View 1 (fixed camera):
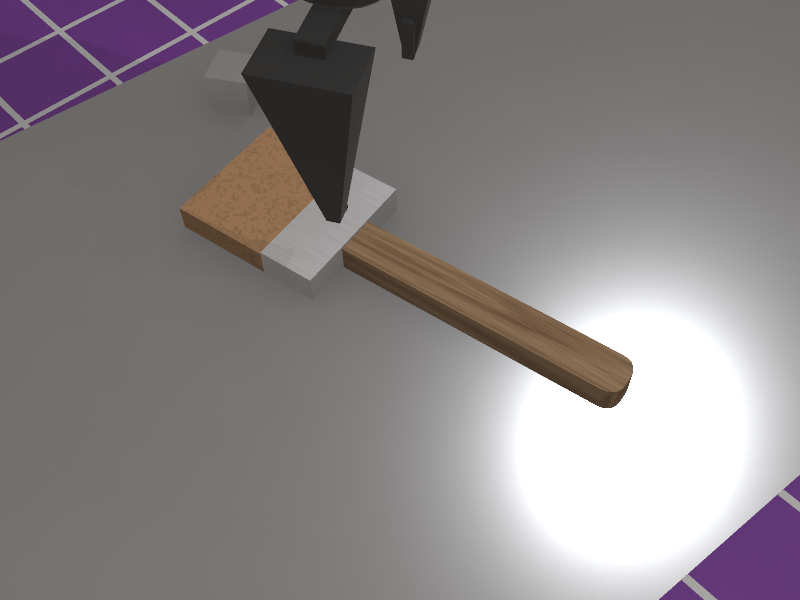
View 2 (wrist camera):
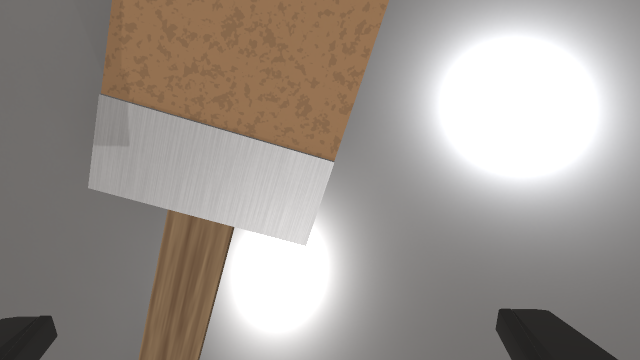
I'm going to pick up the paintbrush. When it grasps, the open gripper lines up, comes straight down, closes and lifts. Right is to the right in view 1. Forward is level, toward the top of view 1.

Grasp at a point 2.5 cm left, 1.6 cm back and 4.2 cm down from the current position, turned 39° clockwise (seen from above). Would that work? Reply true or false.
true
